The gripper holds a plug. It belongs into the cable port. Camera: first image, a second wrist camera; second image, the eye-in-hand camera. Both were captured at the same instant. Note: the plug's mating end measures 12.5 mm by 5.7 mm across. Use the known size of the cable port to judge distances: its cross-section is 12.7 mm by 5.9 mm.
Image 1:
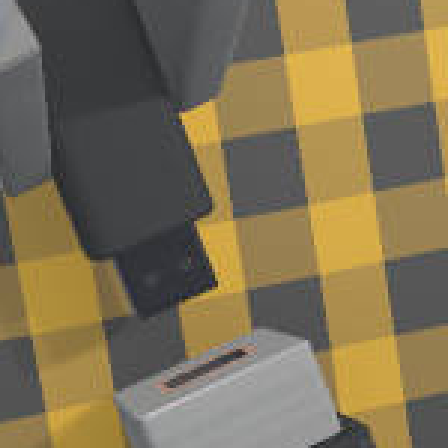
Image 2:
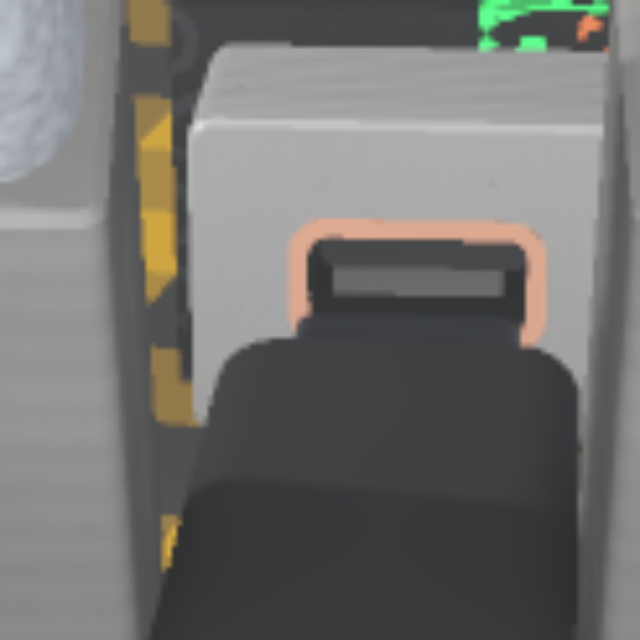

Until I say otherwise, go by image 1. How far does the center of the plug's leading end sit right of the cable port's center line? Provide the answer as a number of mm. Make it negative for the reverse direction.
0.0
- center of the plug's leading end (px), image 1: (177, 301)
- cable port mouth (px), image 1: (204, 369)
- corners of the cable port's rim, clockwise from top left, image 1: (161, 383), (237, 348), (250, 354), (170, 390)
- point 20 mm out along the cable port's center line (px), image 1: (153, 243)
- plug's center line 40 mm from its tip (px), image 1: (70, 37)
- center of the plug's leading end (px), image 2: (408, 361)
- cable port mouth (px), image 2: (417, 287)
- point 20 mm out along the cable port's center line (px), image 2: (400, 428)
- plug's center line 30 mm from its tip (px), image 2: (374, 609)
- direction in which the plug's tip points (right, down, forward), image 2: [0.06, -0.47, 0.88]
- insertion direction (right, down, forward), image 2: [0.06, -0.47, 0.88]
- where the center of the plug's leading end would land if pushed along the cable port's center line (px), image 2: (417, 288)
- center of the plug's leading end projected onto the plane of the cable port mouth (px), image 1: (204, 369)
